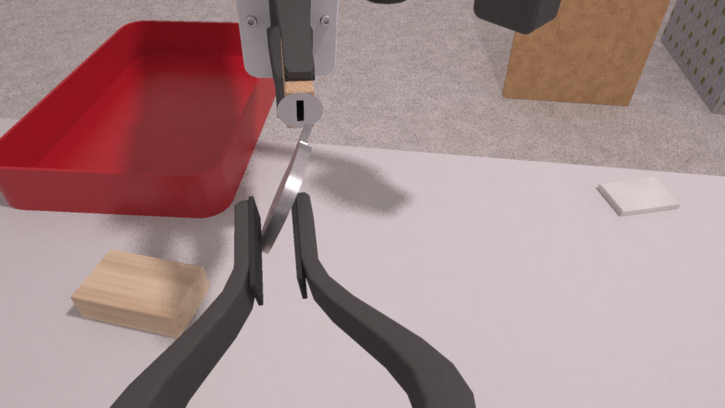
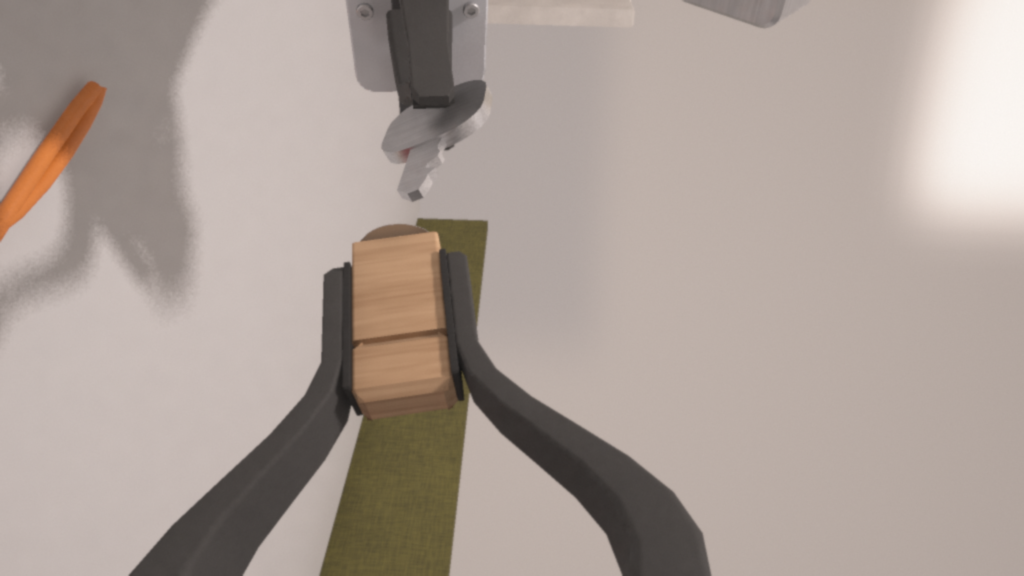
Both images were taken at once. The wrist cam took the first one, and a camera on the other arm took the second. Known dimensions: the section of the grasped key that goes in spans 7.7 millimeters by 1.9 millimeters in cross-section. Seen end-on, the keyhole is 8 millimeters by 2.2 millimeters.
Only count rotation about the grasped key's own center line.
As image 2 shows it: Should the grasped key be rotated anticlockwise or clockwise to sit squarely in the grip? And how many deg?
clockwise, 29 deg
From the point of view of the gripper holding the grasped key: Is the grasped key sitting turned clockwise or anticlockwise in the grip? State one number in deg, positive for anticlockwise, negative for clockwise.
-29
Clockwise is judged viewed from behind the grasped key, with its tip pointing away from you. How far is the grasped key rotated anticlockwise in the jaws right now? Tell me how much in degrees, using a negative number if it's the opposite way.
-29
